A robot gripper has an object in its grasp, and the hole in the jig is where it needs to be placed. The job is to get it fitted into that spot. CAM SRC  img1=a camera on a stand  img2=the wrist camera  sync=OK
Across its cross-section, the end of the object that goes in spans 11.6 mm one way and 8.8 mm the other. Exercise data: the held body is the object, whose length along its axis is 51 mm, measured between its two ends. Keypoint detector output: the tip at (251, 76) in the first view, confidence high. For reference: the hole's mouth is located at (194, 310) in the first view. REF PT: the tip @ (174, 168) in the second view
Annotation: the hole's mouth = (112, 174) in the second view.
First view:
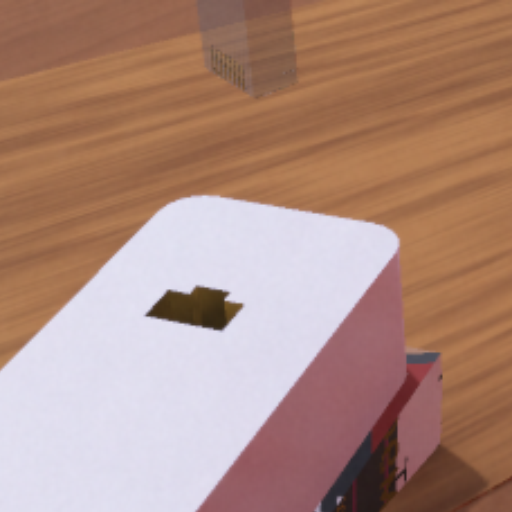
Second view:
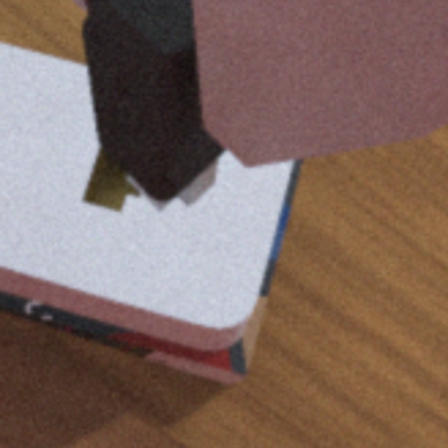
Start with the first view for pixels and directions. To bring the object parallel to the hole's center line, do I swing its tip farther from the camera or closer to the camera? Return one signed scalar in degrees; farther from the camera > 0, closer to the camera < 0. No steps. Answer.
0
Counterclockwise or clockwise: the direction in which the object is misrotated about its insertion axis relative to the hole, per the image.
clockwise
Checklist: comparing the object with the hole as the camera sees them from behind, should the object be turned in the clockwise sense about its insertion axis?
No
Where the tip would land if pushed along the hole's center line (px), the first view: (273, 272)
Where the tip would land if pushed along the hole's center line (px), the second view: (171, 227)
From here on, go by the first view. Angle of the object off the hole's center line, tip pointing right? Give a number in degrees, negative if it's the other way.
0
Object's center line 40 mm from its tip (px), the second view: (179, 40)
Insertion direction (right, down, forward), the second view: [-0.01, 0.41, 0.91]
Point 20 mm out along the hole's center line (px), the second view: (106, 130)
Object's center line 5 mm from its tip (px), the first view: (246, 40)
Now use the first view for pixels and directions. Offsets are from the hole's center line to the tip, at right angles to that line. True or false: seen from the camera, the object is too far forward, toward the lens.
False
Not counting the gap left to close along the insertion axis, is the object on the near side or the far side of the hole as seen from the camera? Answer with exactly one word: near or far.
far
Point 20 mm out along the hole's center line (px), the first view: (174, 178)
